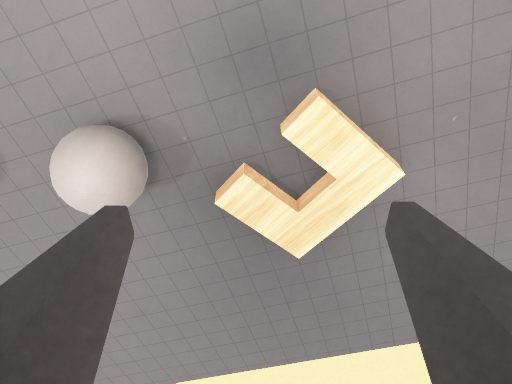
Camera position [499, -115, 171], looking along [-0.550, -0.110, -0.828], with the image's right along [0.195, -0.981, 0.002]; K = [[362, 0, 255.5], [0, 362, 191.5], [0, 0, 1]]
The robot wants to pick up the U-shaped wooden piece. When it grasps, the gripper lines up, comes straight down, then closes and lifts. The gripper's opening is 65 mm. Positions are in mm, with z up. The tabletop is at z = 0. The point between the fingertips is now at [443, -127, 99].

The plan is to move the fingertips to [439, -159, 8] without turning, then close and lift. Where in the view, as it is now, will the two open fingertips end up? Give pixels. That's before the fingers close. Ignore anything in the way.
[254, 117] and [391, 115]

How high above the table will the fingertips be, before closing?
8 mm

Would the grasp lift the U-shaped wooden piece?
No.

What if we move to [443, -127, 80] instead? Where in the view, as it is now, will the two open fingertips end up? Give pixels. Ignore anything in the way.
[148, 180] and [368, 177]

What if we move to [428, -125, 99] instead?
[124, 261] and [360, 258]
